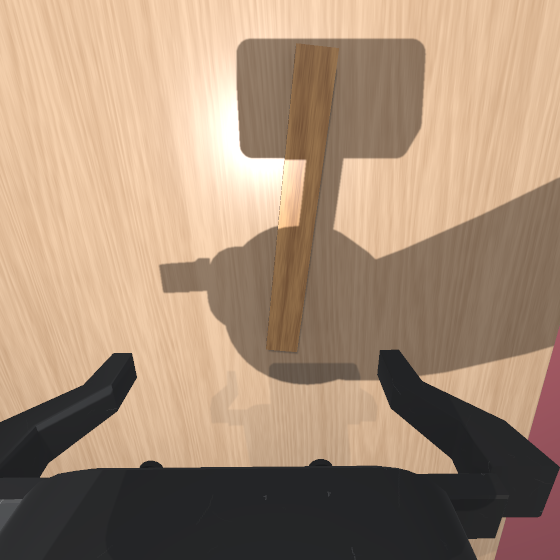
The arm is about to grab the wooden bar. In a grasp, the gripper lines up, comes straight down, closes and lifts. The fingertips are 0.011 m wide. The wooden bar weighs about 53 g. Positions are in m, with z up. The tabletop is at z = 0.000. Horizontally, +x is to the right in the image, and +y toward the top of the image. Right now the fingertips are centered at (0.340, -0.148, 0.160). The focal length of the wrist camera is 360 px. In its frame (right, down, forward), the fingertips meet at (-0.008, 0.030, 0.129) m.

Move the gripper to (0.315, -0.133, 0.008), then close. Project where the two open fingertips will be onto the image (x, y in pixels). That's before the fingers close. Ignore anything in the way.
(175, 222) and (295, 221)

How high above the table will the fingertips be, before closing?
0.008 m

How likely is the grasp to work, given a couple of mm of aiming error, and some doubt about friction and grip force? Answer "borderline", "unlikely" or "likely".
unlikely

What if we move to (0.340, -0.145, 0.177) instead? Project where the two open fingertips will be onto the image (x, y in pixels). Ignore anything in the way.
(112, 392) and (393, 389)

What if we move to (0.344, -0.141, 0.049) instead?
(205, 250) and (343, 248)
